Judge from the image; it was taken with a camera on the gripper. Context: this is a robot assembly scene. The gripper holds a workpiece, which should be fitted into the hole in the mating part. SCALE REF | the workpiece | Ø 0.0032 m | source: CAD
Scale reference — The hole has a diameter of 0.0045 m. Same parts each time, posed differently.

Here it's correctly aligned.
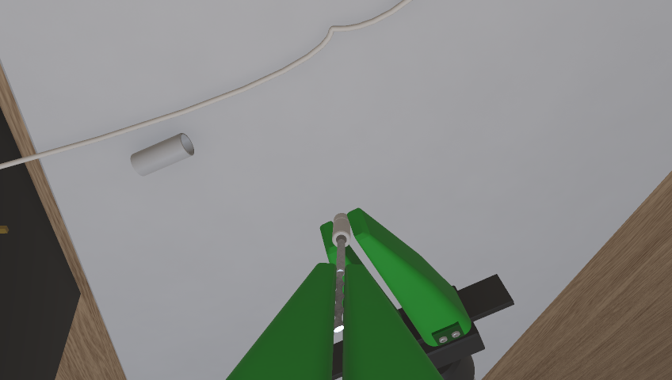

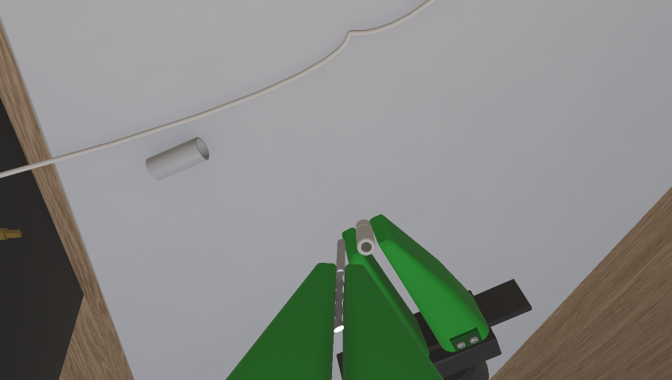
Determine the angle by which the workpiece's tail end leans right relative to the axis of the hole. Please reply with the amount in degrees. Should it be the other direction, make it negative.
0
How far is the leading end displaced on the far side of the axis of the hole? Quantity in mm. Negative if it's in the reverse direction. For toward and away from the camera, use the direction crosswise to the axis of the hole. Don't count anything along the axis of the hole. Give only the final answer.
-3.1
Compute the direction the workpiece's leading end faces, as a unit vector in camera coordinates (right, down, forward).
[0.02, -0.27, 0.96]
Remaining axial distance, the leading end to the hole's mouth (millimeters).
1.1 mm

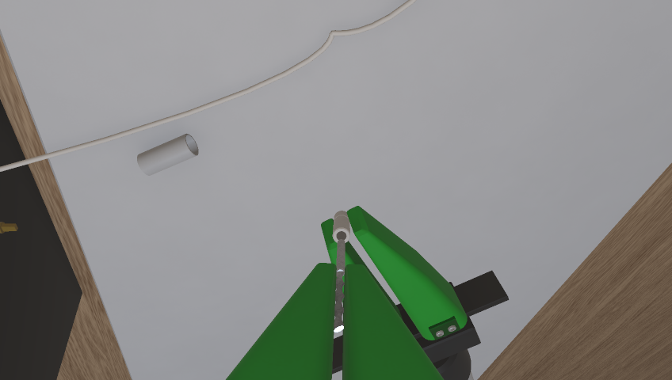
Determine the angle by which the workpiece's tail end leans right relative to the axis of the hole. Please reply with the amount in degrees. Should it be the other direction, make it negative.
0
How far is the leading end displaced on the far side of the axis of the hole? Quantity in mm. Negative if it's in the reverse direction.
-1.7
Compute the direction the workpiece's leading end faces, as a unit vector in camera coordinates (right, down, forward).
[0.02, -0.27, 0.96]
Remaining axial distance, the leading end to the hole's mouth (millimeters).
11.1 mm

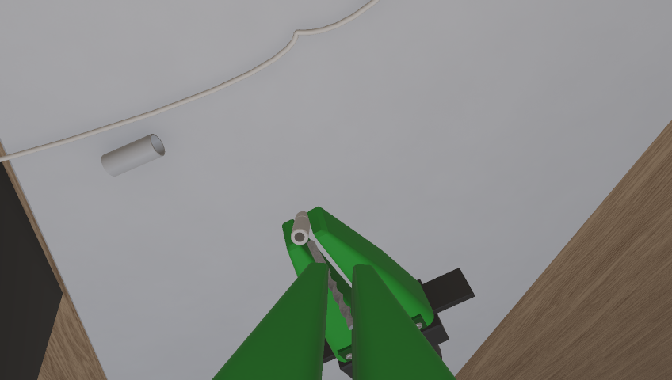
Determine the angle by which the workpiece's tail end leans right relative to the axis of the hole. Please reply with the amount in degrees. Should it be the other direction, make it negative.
14
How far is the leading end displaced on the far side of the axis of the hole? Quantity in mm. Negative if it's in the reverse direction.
-3.2
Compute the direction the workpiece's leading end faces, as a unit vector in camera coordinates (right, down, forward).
[-0.25, -0.26, 0.93]
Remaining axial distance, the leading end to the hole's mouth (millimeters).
12.0 mm

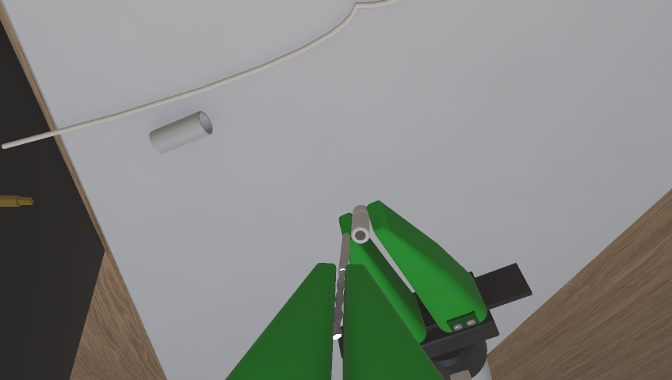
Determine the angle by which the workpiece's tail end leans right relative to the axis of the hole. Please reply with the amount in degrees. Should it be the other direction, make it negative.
0
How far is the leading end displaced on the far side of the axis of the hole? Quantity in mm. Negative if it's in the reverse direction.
-0.1
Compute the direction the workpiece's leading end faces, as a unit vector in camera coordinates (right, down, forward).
[0.07, -0.36, 0.93]
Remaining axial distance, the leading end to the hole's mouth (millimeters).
1.6 mm
